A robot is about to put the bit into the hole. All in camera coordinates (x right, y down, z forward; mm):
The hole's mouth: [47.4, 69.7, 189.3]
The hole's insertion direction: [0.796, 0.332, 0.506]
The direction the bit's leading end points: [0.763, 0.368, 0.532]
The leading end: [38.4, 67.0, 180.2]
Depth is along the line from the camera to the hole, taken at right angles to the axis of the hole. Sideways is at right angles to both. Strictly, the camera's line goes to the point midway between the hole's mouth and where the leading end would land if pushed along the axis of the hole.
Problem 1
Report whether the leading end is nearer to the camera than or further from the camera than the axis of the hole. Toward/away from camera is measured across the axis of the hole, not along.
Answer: nearer
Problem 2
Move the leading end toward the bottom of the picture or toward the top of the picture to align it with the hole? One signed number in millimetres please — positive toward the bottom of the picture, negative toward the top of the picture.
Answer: -2.0
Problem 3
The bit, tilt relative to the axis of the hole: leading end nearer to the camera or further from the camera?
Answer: further
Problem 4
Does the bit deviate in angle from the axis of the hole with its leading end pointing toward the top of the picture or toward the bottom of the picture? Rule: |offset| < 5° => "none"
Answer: none
